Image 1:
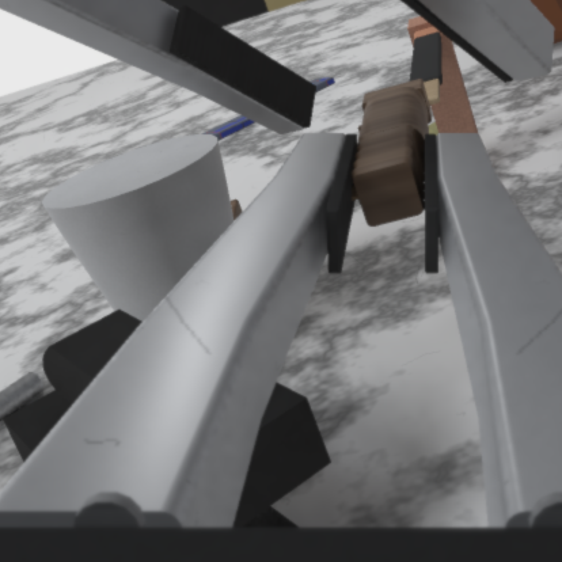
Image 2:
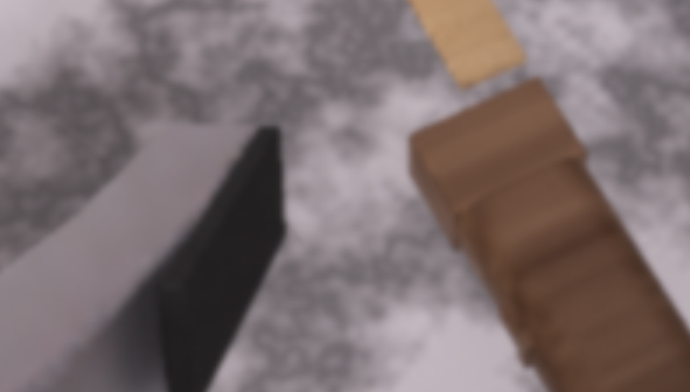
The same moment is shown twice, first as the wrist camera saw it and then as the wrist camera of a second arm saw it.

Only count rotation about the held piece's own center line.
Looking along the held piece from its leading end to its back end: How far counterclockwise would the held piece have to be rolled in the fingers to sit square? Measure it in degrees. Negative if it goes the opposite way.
15
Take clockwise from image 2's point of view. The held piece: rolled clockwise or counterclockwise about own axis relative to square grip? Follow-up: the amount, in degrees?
counterclockwise, 15 degrees
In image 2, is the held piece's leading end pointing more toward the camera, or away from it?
away
